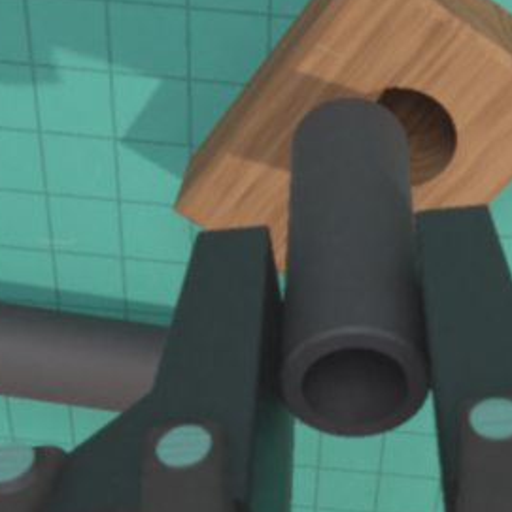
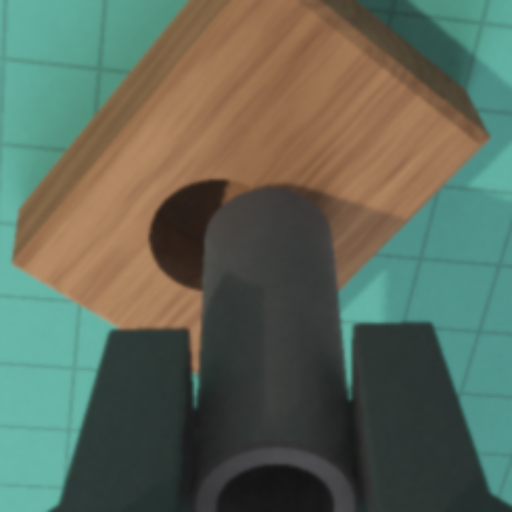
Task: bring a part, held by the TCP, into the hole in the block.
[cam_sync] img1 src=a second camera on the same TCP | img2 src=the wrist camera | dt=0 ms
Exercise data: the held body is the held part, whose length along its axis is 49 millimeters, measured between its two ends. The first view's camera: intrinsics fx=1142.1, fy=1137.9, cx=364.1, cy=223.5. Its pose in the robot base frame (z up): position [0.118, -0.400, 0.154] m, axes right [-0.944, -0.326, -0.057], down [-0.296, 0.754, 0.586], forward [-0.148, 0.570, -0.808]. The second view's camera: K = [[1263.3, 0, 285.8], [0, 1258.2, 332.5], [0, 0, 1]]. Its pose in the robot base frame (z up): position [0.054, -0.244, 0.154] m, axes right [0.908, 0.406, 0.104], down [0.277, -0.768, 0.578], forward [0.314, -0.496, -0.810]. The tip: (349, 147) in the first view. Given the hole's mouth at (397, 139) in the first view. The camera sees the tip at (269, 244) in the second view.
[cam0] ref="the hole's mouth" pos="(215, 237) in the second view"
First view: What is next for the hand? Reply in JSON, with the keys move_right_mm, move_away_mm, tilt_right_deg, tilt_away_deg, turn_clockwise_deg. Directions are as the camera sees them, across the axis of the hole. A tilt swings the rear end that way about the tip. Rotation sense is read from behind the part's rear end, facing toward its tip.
{"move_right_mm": 6.7, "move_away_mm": -0.9, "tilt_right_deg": -5, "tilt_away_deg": 1, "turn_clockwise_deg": 0}
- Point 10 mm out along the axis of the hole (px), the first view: (395, 178)
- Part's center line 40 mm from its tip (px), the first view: (354, 334)
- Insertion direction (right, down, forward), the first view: [0.06, -0.59, 0.81]
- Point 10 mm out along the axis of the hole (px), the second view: (220, 279)
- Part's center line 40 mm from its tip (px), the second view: (273, 449)
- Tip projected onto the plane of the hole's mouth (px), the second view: (267, 235)
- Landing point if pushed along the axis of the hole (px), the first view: (350, 140)
